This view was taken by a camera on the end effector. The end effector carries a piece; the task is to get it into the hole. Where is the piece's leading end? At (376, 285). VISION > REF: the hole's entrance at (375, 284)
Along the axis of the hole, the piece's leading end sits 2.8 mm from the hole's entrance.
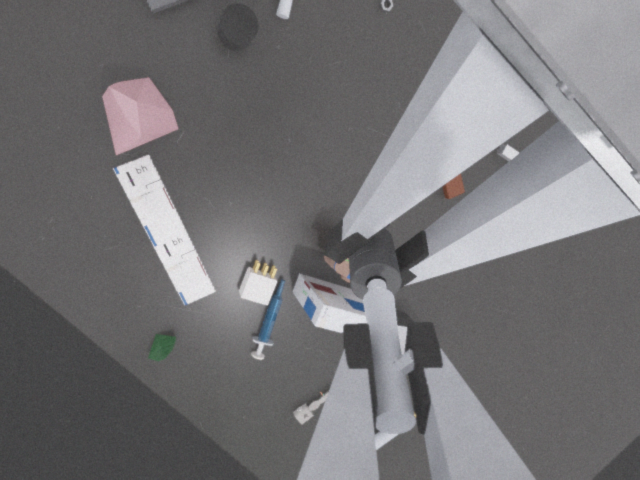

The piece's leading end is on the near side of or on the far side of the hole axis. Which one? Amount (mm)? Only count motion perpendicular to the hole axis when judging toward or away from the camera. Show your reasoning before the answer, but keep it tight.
Tip at (376, 285), hole at (375, 284)
Gap along the axis ≈ 2.8 mm
Pushed straight in, it lands at (376, 280)
Its miss has a component of 3.9 px to the near side
Scale that way ≈ 2.22 px/mm
Offset = 3.9 / 2.22 = 1.8 mm
=> 1.8 mm to the near side

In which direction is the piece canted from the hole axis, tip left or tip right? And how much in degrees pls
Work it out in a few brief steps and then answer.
Tip at (376, 285)
50 mm back along its center line: (394, 419)
If it were straight, that would be at (395, 420)
The difference has a component of 0.8 px left
At about 4.11 px/mm, that's 0.8 / 4.11 = 0.2 mm
Its back end leans asin(0.2 / 50) = 0° that way
=> 0°

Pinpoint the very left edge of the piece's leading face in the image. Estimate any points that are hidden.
(367, 286)

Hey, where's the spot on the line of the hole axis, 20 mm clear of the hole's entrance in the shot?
(381, 327)

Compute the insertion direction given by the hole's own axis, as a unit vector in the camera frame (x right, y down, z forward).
[0.01, -0.59, 0.81]
